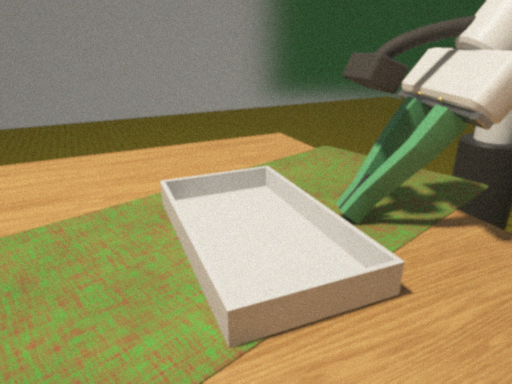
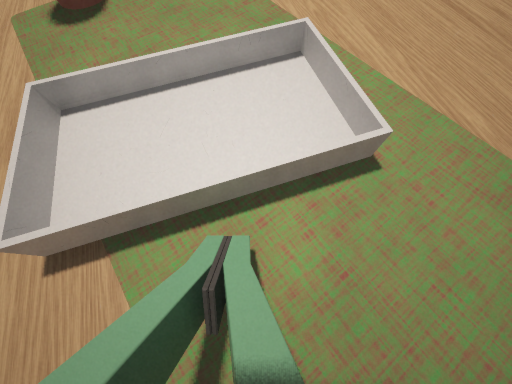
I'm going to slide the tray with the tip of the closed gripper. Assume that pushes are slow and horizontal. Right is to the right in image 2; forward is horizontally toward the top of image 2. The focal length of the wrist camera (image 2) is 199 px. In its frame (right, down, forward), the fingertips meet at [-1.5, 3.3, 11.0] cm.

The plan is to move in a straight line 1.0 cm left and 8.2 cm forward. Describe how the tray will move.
It slides, and turns counterclockwise by about 5° (seen from above).

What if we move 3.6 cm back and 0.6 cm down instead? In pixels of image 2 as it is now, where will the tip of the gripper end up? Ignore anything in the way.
[227, 326]

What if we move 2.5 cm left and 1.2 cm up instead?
[175, 249]

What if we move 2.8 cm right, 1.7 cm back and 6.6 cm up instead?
[305, 297]

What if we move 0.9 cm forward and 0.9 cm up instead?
[227, 232]
